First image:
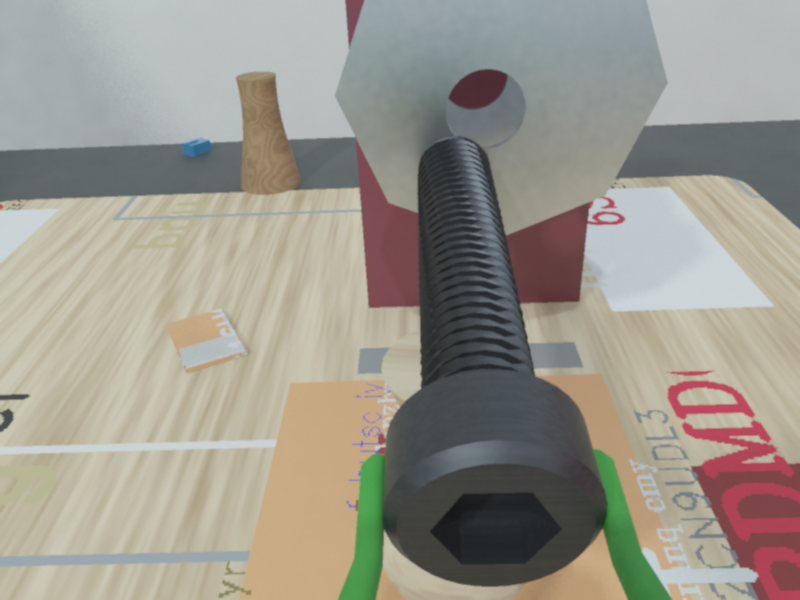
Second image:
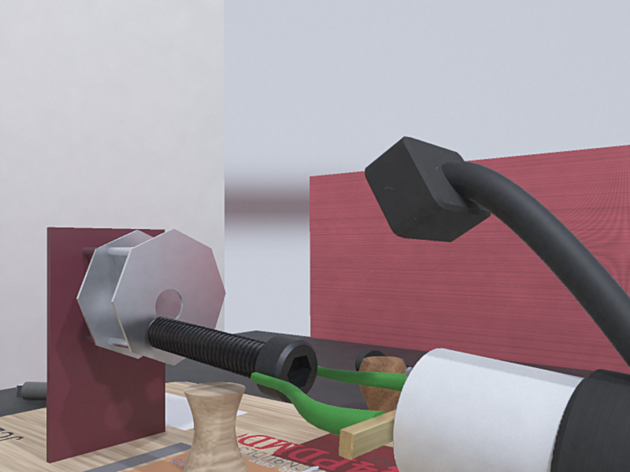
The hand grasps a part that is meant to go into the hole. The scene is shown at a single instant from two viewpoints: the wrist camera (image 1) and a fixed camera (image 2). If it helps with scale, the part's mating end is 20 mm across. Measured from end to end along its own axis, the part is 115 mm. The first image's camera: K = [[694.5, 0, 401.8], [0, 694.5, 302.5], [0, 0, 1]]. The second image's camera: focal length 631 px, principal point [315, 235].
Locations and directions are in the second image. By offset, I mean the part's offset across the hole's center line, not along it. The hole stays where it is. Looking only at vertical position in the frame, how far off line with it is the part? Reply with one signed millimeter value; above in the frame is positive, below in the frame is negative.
-16.5 mm

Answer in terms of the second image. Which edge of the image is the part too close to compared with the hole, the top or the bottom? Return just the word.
bottom

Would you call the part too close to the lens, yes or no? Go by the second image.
Yes

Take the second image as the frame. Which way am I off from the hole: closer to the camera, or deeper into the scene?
Closer to the camera.

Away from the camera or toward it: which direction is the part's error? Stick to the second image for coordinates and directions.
Toward the camera.

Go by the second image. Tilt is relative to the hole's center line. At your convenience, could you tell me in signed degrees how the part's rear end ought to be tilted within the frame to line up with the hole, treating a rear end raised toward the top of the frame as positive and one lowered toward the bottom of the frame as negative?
+5°

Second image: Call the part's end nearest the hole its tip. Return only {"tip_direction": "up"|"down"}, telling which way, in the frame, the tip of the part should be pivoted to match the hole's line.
{"tip_direction": "down"}

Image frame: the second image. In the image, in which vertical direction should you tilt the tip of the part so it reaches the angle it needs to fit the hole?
Down
